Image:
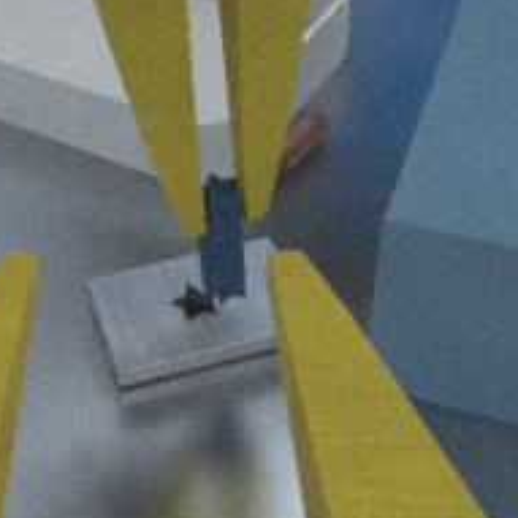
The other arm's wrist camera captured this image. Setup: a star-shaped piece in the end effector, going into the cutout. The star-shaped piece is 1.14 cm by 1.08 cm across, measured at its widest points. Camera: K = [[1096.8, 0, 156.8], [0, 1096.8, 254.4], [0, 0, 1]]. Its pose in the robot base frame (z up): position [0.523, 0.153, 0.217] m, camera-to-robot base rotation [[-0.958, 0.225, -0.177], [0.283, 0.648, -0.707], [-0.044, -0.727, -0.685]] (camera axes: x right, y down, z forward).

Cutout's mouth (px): x=196, y=302
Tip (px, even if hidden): x=226, y=289
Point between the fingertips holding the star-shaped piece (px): x=222, y=220
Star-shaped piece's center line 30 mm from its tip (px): x=219, y=200
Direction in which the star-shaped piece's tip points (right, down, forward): [0.11, 0.71, 0.70]
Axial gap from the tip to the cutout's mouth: 7.4 mm
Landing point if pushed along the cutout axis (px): x=227, y=309
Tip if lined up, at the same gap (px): x=196, y=282

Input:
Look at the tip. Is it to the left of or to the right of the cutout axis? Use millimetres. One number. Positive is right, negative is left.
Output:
7.8

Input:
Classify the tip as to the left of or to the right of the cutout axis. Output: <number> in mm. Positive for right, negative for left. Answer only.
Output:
7.8

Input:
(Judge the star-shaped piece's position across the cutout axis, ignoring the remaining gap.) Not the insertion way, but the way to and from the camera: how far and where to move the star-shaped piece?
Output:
2.8 mm farther from the camera

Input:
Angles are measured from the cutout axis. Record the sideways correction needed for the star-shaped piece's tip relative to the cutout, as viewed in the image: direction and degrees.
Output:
Left, 3°

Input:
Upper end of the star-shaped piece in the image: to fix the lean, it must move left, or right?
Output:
right

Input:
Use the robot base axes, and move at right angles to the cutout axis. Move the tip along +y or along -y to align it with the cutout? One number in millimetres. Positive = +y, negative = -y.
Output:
-5.0

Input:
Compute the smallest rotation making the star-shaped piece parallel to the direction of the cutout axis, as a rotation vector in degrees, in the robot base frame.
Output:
[0, -4, 0]

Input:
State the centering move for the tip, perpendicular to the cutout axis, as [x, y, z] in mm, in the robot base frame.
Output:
[6.5, -5.0, 0.0]

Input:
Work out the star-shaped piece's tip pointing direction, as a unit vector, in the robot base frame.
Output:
[-0.07, 0.00, -1.00]
